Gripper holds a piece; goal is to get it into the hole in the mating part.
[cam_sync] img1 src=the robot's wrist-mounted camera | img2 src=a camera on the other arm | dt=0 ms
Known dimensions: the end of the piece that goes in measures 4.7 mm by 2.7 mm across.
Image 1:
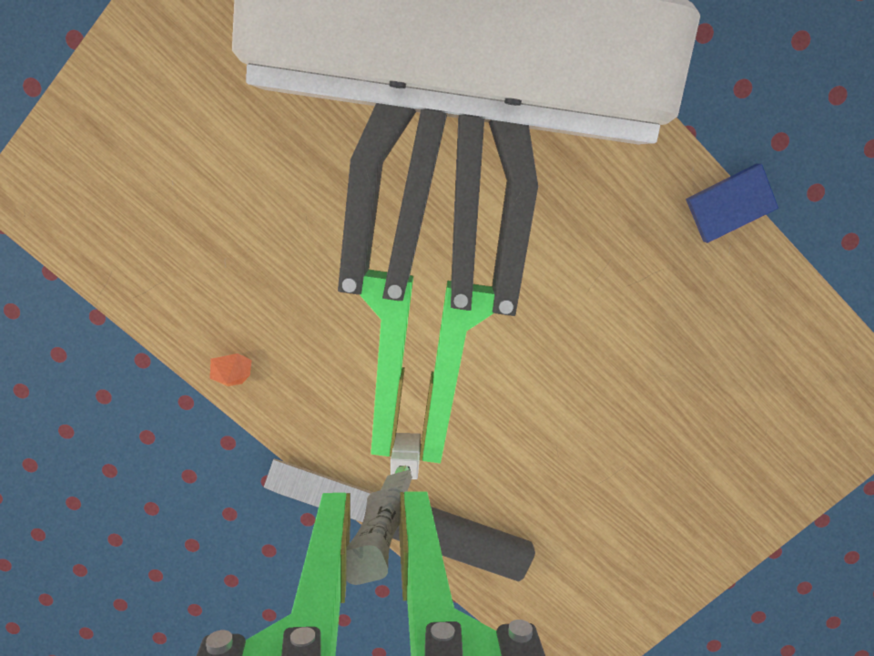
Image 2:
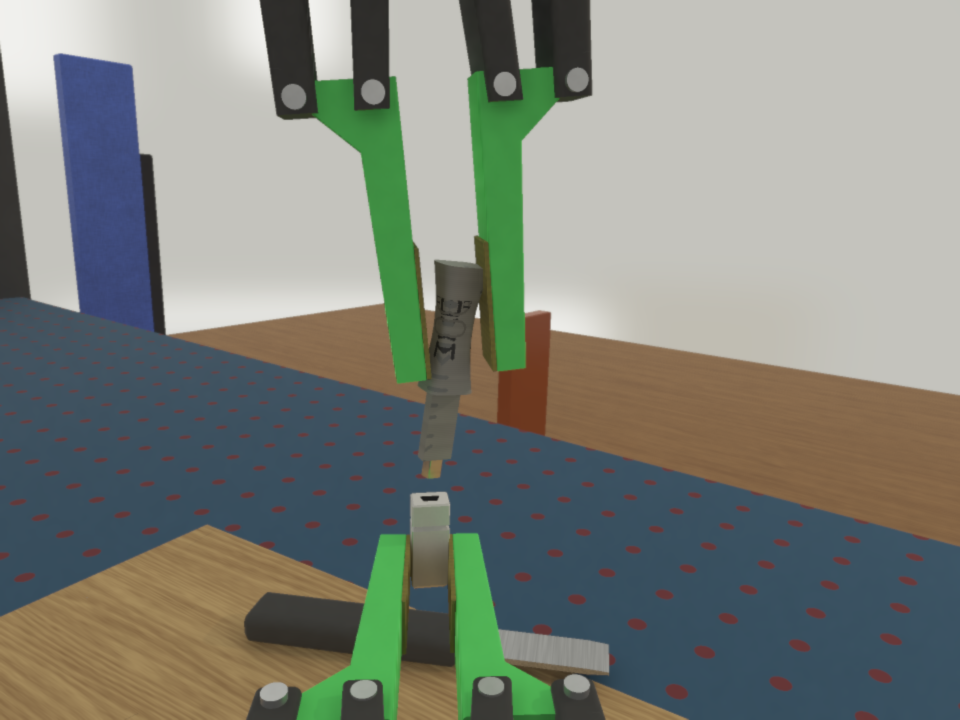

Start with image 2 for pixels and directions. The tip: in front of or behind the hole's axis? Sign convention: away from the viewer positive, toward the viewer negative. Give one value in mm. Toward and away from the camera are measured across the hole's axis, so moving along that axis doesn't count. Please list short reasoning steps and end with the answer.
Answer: Image 2: tip at (431, 475), hole at (430, 498)
Image 1: tip at (402, 469), hole at (404, 469)
Let g be the gap along the axis, d the offset away from image 2's camera, and s the offset to the right in image 2
s ≈ 0.4 mm
In image 2 it looks 5.4 mm out along the axis: 0.89 g + 0.45 d = 5.4
In image 1 it looks 0.1 mm out along the axis: 0.45 g + 0.89 d + 0.01 s = 0.1
Solving: g = 8.1 mm, d = -4.0 mm
So: -4.0
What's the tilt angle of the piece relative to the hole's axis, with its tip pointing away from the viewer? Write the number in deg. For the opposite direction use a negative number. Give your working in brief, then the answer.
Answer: If it were straight, the piece would be seen about 65° from end-on
It's seen about 66° from end-on
Its back end leans 66 - 65 = 1° away from the viewer, so its tip points toward the viewer
So: -1
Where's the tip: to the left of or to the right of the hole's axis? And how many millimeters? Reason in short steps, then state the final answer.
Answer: Tip at (431, 475), hole at (430, 498)
Gap along the axis ≈ 8.0 mm
Pushed straight in, it lands at (431, 505)
Its miss has a component of 1.5 px to the right
Scale that way ≈ 4.03 px/mm
Offset = 1.5 / 4.03 = 0.4 mm
So: right, 0.4 mm
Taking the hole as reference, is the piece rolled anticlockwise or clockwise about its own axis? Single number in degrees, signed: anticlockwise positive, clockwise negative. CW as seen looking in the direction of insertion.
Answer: 22
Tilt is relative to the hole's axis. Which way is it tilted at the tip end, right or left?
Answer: left
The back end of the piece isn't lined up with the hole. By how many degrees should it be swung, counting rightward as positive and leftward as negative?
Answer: -7°
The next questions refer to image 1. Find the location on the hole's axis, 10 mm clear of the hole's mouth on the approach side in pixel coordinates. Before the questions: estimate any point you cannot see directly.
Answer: (401, 483)
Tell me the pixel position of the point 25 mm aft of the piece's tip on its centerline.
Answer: (386, 509)
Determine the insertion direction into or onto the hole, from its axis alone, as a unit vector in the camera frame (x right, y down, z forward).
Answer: [0.01, -0.23, 0.97]
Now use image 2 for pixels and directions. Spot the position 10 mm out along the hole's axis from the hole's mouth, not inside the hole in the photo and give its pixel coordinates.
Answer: (430, 461)
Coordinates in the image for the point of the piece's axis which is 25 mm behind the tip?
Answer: (445, 378)
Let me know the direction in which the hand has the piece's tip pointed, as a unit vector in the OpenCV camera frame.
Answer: [-0.15, 0.96, 0.23]
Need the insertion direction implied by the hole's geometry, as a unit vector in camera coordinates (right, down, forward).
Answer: [-0.03, 0.96, 0.26]
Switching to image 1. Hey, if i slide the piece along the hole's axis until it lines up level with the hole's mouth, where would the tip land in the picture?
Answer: (404, 458)
